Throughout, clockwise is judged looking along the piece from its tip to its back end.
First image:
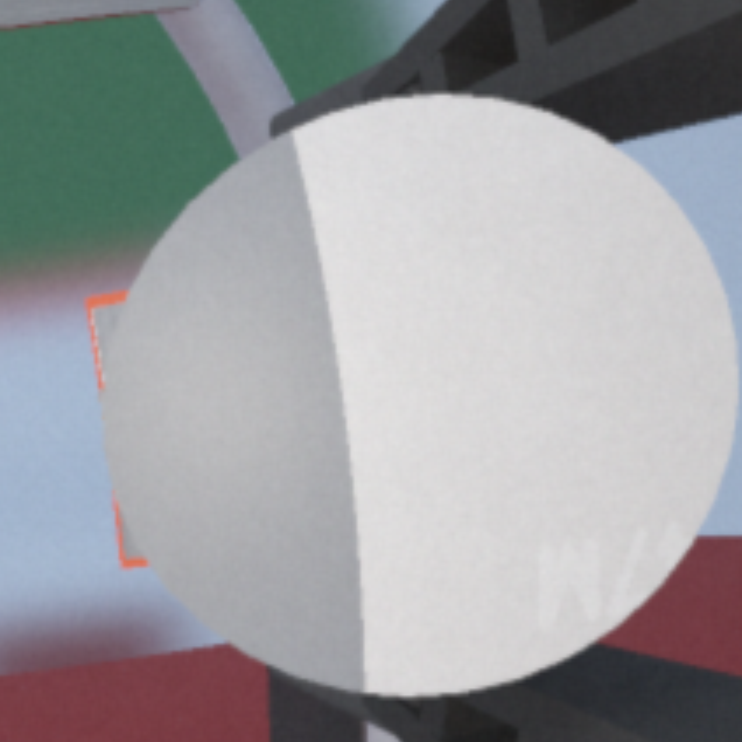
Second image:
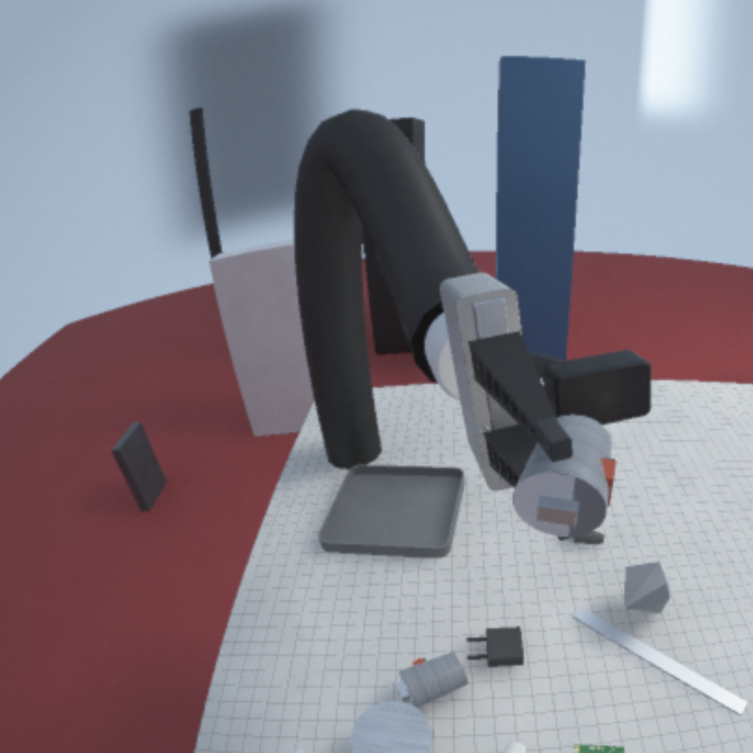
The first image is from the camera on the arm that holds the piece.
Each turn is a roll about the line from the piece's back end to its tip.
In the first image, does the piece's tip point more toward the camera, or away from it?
away
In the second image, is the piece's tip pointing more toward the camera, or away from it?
toward
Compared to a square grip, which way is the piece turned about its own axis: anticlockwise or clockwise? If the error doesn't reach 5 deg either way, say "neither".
clockwise
